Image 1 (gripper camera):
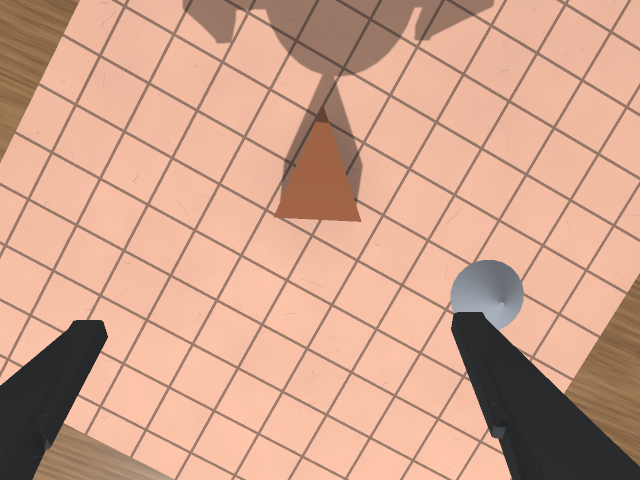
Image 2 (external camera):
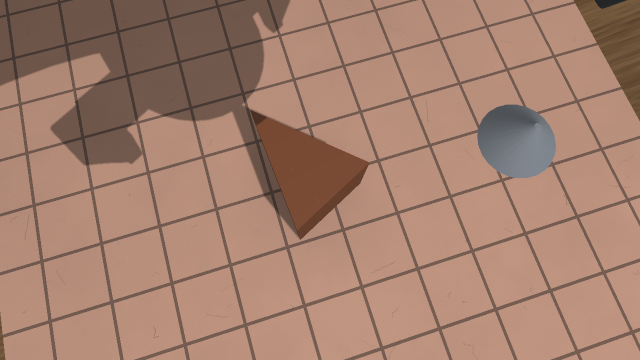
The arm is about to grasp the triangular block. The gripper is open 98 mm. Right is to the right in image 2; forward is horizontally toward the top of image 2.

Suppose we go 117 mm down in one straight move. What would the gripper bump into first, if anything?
Nothing
